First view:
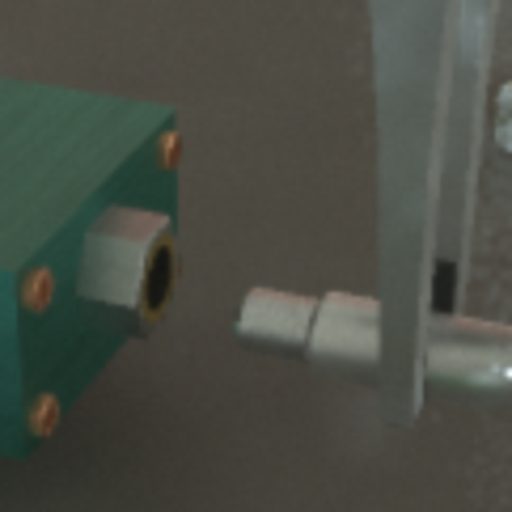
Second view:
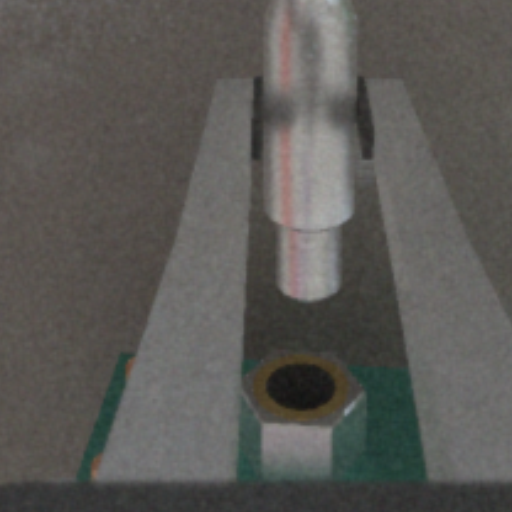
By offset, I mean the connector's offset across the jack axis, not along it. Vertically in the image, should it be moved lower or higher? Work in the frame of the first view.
Higher

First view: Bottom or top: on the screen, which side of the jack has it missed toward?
bottom

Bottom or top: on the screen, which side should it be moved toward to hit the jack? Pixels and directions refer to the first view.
top

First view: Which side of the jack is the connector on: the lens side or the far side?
the far side

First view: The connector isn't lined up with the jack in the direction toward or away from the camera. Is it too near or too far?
Too far
